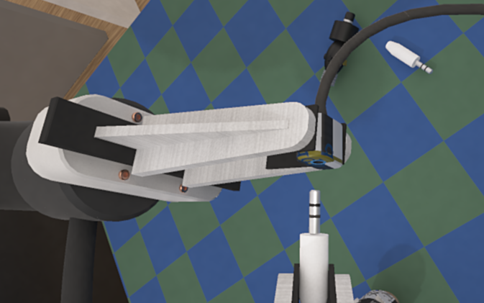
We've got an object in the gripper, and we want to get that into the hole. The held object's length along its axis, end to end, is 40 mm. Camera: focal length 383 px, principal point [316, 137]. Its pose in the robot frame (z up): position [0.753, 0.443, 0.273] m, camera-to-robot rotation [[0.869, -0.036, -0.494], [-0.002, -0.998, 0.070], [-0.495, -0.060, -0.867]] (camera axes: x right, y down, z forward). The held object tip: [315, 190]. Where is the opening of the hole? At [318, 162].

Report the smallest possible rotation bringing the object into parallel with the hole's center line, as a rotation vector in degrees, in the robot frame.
[-10, 0, 6]
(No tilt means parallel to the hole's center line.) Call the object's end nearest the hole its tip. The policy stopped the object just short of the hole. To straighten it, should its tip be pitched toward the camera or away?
Its tip should be pitched away from the camera.
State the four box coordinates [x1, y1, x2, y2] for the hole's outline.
[312, 160, 323, 163]
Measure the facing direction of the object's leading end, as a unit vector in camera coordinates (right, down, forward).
[0.02, -0.99, 0.13]
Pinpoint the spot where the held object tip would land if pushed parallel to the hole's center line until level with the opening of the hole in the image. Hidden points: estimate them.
[315, 152]
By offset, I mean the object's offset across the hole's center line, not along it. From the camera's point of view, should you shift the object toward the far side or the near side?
The far side
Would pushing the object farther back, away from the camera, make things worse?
No
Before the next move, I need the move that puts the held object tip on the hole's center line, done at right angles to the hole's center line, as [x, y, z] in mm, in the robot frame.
[-5.1, -3.2, -10.8]
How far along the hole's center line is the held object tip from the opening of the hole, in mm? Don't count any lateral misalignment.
12.7 mm
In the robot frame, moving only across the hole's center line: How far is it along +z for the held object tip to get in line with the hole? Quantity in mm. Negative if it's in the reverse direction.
-10.8
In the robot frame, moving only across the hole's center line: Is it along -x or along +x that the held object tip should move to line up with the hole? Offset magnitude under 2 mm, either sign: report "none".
-x
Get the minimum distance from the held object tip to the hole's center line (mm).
12.4 mm
